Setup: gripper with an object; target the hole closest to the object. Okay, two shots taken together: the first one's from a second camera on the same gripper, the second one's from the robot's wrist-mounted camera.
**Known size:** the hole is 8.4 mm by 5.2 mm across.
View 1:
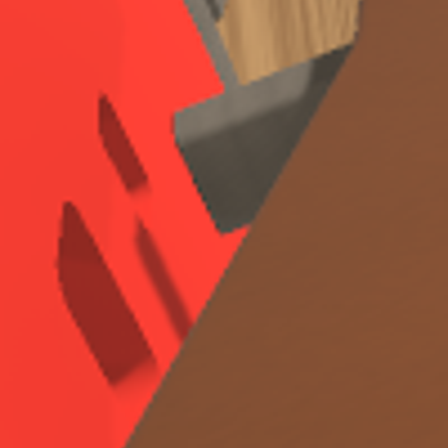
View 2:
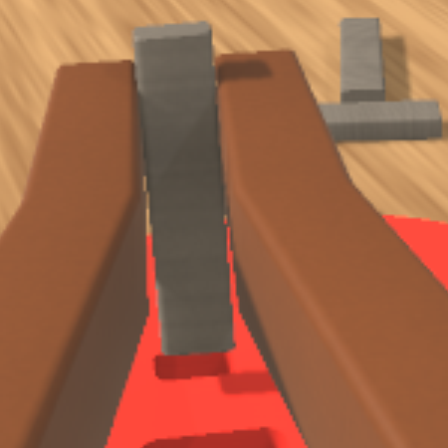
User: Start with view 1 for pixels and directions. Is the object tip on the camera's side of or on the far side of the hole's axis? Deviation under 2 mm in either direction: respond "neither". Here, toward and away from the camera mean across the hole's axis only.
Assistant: Camera's side
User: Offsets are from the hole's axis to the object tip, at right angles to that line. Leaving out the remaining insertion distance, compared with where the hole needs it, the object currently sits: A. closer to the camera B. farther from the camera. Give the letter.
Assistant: A
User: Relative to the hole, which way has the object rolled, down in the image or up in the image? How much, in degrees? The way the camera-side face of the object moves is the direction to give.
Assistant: Up, 5°
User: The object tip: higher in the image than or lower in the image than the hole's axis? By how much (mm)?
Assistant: Lower, 2.1 mm
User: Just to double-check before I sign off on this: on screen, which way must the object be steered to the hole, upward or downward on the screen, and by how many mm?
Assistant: Upward, 2.1 mm
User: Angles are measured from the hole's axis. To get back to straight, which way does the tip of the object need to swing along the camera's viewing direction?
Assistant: Away from the camera
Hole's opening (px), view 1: x=126, y=161
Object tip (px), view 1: x=196, y=174
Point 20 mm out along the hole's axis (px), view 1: x=434, y=58
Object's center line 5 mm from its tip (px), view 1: x=274, y=144
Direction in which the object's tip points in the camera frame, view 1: [-0.93, 0.37, 0.04]
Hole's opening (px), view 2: x=194, y=363
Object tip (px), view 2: x=198, y=344
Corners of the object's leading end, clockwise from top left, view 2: x=161, y=337, x=233, y=332, x=236, y=352, x=162, y=357
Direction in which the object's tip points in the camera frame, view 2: [0.10, 0.95, 0.30]
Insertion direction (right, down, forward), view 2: [0.08, 0.92, 0.39]
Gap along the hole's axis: 4.6 mm
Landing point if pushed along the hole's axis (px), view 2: x=200, y=383
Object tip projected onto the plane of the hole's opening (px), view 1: x=124, y=198
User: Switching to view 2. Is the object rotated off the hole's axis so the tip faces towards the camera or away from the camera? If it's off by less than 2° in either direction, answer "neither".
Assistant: Towards
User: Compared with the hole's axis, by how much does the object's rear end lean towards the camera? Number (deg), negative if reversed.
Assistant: -5
